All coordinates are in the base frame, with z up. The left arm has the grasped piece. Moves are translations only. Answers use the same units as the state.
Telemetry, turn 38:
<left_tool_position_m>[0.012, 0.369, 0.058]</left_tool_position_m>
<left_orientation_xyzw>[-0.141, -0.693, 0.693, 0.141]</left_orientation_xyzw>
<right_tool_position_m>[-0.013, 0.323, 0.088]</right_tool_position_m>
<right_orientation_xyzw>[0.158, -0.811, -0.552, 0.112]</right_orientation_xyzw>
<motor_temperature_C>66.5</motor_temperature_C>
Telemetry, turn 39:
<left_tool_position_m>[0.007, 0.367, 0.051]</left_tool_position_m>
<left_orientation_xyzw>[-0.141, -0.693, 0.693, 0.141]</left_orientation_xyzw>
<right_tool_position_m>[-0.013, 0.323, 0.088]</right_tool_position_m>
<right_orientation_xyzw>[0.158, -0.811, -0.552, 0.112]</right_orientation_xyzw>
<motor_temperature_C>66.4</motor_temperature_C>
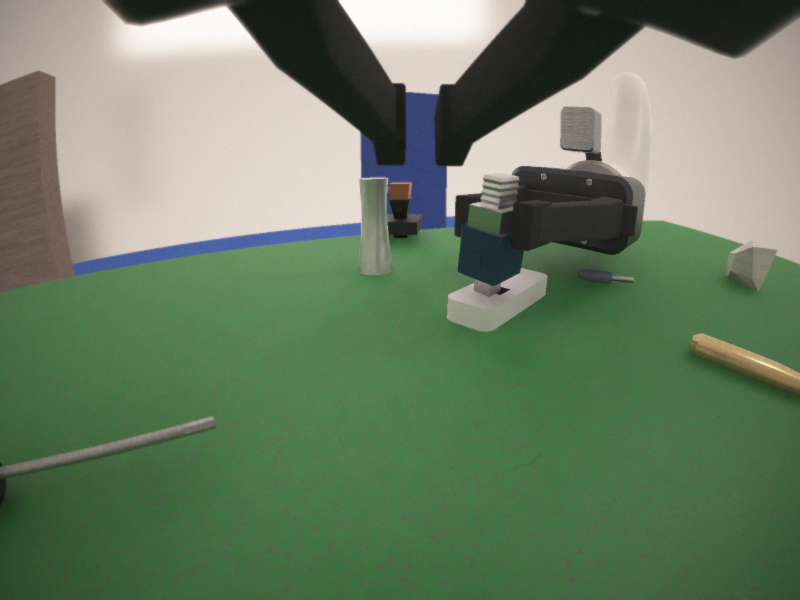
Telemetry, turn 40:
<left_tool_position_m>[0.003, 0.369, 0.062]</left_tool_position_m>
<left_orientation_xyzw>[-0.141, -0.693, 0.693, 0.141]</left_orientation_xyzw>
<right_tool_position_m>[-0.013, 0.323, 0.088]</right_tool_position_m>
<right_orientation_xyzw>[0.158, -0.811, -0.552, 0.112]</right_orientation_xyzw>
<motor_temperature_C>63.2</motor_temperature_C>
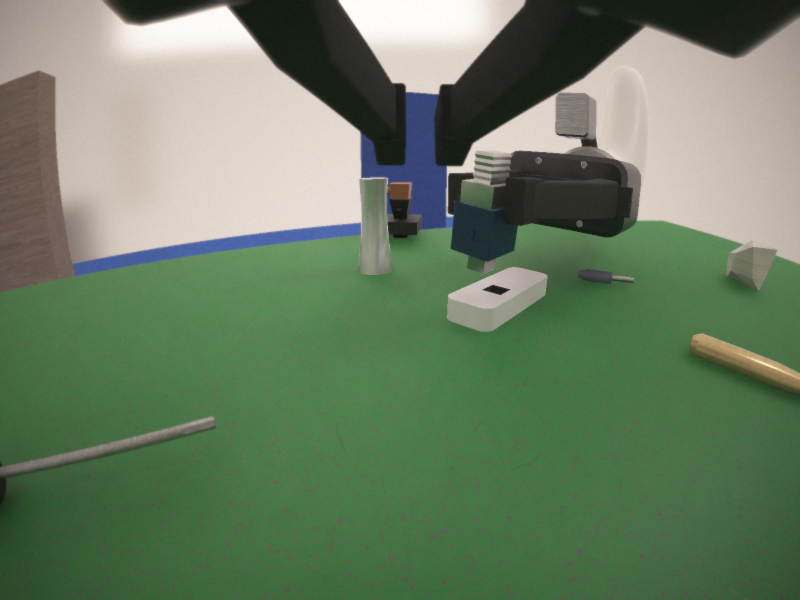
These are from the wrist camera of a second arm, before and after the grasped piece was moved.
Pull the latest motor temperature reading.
63.2 C
